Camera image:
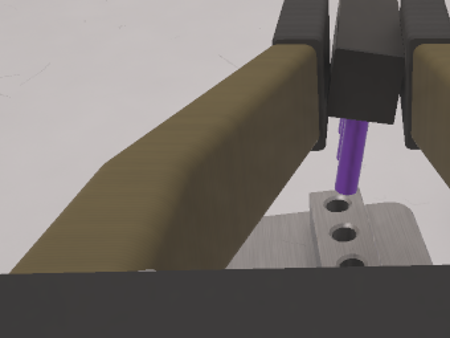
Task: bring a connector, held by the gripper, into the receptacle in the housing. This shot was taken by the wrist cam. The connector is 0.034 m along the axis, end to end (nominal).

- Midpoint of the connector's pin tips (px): (347, 158)
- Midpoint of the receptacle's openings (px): (344, 232)
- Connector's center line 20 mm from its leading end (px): (360, 77)
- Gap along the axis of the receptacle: 2.45 cm
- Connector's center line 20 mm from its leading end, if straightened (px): (345, 77)
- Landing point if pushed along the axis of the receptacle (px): (348, 248)
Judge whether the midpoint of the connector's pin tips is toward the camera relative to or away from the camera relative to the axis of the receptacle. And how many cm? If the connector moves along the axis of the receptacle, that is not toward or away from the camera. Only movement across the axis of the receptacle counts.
0.61 cm toward
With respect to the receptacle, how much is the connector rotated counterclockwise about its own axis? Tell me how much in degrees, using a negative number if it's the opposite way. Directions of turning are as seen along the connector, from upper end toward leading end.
-10
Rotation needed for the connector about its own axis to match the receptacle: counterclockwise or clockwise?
Counterclockwise
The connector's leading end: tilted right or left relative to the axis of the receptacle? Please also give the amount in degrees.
9° left
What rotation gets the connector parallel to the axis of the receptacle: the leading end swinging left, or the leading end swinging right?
Right
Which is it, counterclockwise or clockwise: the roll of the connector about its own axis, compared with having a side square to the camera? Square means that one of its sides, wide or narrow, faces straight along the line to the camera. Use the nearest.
Counterclockwise
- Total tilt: 9°
